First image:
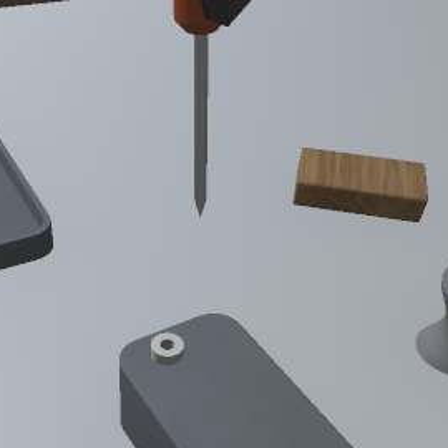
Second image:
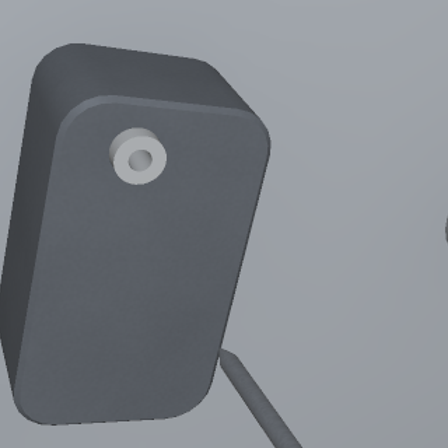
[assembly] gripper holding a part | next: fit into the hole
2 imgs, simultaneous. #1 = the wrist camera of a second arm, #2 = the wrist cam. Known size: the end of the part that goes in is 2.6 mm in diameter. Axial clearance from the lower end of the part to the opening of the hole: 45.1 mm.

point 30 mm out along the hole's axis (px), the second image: [189, 245]
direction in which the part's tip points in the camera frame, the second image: [-0.44, -0.32, 0.84]
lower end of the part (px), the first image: [200, 215]
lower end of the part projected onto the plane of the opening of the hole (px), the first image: [186, 360]
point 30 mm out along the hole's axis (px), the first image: [172, 255]
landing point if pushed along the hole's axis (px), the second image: [140, 200]
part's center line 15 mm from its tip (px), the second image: [258, 404]
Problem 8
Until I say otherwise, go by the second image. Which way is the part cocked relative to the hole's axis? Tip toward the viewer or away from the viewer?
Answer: away
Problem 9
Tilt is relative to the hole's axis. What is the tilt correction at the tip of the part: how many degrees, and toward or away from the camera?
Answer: 6° toward the camera
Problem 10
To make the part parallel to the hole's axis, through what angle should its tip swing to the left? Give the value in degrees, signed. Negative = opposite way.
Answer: -4
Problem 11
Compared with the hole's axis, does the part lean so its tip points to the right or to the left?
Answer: left
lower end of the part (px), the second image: [219, 348]
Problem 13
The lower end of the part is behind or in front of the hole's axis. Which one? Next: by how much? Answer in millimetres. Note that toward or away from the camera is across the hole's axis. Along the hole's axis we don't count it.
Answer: 7.0 mm behind
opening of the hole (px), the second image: [140, 160]
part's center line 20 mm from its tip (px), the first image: [200, 120]
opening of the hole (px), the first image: [167, 344]
